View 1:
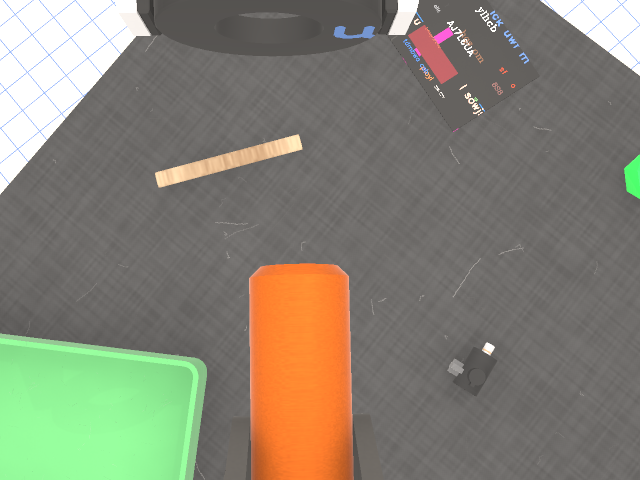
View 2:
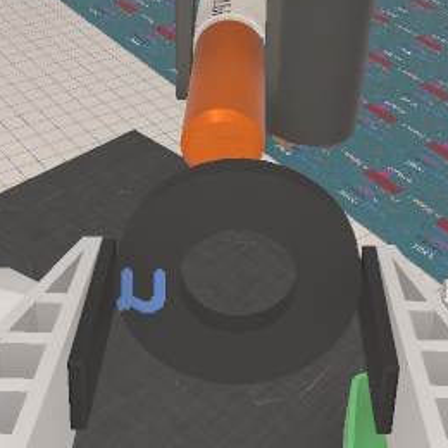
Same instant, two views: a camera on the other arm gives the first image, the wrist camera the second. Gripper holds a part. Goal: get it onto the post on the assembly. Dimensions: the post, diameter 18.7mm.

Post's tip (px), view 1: (298, 266)
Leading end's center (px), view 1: (269, 29)
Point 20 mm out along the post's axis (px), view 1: (297, 162)
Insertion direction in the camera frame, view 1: [0.02, 0.99, -0.10]
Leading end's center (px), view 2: (239, 266)
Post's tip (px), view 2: (221, 150)
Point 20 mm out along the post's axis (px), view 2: (217, 205)
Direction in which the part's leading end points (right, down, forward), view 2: [-0.04, -0.32, 0.95]
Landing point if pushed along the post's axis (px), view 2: (244, 131)
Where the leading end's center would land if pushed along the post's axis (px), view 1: (272, 265)
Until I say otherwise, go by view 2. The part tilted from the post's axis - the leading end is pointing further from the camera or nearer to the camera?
Further
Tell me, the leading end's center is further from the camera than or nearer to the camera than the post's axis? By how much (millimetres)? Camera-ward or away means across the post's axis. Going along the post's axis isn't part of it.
Nearer, 5 mm
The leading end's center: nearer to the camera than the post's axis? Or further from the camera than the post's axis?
Nearer
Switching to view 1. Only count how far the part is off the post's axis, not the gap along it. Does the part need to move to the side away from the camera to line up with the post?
Yes
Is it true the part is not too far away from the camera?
Yes
